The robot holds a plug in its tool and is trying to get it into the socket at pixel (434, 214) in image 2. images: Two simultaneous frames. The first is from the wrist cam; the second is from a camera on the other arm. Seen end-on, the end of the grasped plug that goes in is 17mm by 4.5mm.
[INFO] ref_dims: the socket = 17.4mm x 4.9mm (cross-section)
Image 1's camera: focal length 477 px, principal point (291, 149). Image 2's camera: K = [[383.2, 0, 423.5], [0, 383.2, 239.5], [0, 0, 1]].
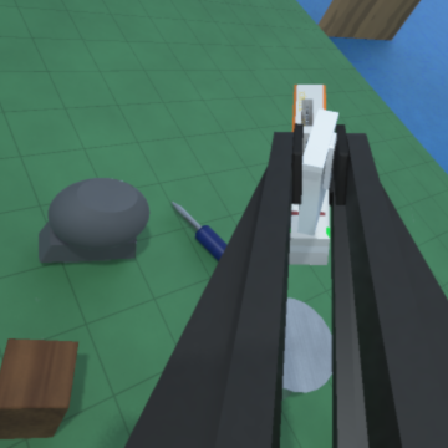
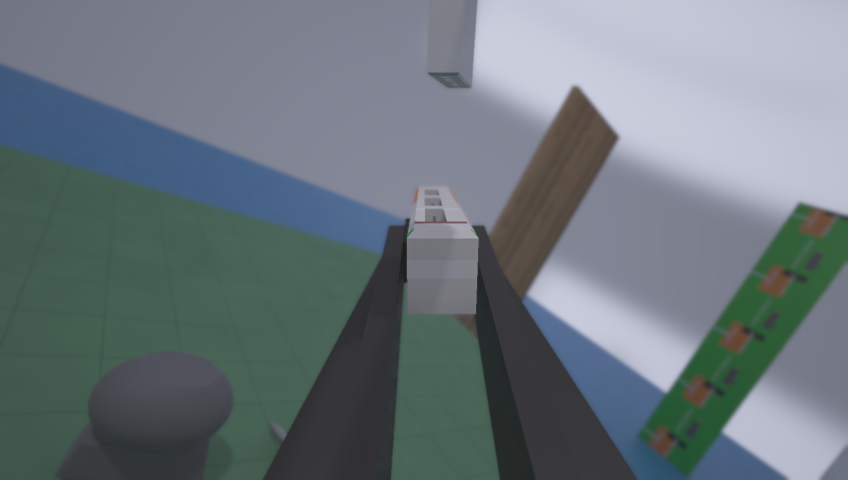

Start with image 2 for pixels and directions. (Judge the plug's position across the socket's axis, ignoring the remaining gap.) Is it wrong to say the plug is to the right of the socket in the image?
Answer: No
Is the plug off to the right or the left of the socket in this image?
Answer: The right
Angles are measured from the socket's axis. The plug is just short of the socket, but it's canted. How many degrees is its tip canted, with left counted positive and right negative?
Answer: +2.1°
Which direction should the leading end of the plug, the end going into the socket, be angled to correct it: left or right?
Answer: right
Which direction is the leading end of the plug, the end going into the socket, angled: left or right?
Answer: left
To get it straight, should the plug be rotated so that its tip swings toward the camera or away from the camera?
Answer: Toward the camera
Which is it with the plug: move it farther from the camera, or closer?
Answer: Move it farther from the camera, 28.1 mm.
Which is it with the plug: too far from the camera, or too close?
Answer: Too close to the camera, 28.1 mm.
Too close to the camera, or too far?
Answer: Too close.
